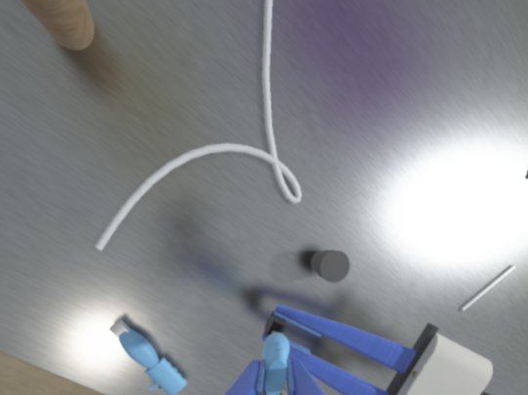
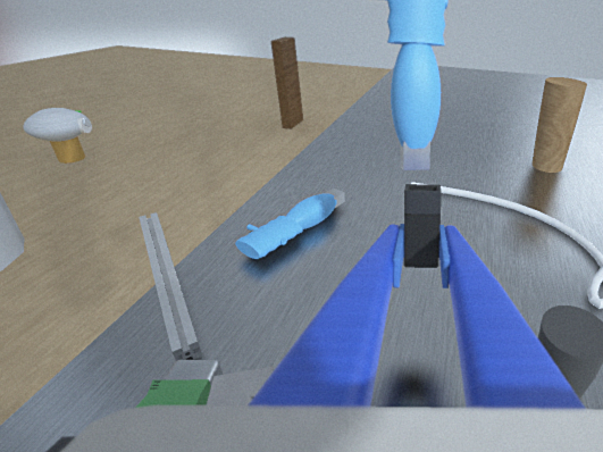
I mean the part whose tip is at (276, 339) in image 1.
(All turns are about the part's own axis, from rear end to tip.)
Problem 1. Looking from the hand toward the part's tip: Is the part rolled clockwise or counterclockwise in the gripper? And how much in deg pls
clockwise, 11°
